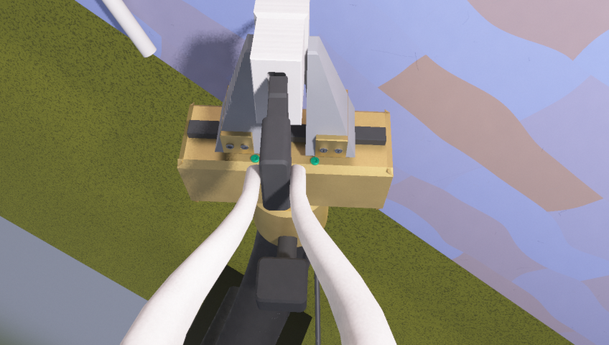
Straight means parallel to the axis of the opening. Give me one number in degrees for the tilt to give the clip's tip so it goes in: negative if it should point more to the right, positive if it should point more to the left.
-2°
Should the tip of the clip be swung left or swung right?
It should be swung right.
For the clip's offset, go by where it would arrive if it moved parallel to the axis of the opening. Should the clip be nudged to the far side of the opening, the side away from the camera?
Yes
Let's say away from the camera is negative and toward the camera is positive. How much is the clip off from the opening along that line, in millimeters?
+2.0 mm
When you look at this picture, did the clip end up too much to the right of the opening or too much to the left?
right
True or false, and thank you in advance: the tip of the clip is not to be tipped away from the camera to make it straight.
True
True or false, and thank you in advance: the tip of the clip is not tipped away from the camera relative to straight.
False
